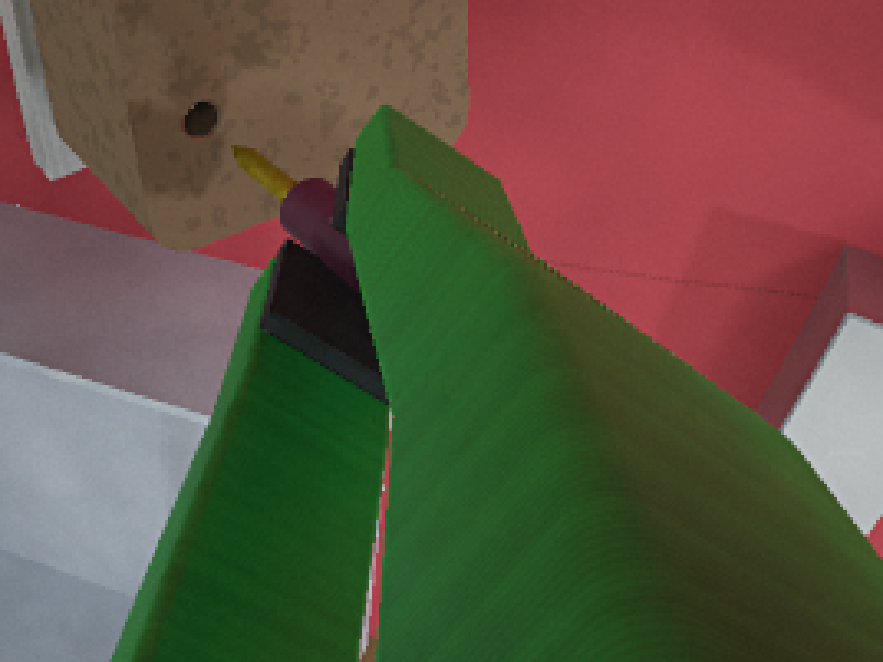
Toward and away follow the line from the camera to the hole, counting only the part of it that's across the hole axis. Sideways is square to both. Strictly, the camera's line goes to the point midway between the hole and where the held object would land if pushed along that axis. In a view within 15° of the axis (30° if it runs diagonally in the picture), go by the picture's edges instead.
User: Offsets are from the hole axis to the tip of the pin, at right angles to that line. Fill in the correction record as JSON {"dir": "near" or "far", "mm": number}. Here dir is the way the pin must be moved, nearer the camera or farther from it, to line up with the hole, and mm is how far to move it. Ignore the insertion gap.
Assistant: {"dir": "near", "mm": 1.0}
